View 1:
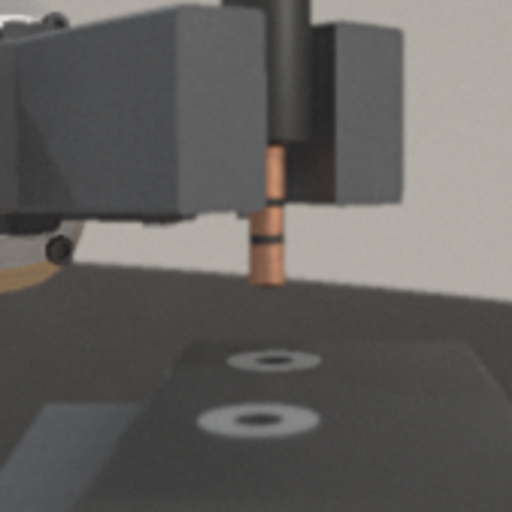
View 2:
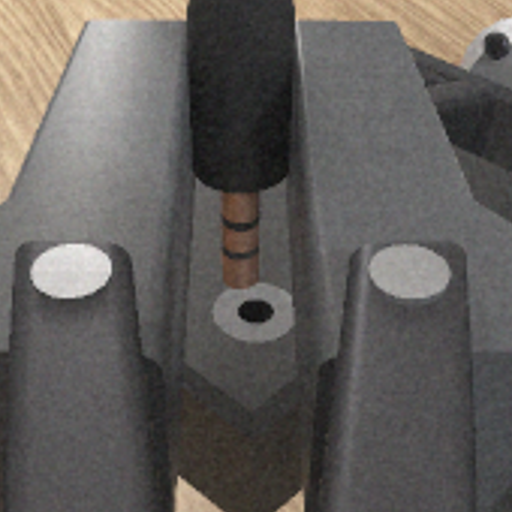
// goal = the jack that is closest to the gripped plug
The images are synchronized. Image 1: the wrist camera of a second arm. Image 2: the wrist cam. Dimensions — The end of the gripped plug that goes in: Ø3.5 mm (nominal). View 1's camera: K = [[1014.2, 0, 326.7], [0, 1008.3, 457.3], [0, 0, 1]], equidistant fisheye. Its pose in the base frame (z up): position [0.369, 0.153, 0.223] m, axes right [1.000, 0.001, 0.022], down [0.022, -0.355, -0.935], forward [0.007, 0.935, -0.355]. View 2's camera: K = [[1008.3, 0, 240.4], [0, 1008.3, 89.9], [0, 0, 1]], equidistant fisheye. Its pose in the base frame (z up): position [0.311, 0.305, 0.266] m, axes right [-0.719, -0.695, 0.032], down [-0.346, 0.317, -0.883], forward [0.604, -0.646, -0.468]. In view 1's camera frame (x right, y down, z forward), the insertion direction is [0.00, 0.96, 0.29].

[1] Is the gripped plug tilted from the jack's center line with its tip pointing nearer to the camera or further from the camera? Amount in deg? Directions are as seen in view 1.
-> 0.0 deg
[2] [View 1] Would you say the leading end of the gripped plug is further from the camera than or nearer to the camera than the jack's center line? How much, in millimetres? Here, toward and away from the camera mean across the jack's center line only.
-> 3 mm further
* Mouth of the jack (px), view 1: (273, 360)
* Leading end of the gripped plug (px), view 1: (267, 286)
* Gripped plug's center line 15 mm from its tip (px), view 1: (266, 131)
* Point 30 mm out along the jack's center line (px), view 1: (271, 41)
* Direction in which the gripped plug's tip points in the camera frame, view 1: [0.00, 0.96, 0.29]
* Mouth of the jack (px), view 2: (255, 311)
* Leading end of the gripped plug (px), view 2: (240, 281)
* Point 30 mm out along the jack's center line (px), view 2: (259, 57)
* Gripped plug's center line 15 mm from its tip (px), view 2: (240, 154)
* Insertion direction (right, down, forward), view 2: [0.00, 0.85, 0.52]
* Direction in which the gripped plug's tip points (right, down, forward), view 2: [0.00, 0.85, 0.52]
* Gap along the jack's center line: 7 mm
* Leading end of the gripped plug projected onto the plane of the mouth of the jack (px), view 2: (240, 329)
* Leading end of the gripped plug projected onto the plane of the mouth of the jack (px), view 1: (268, 354)
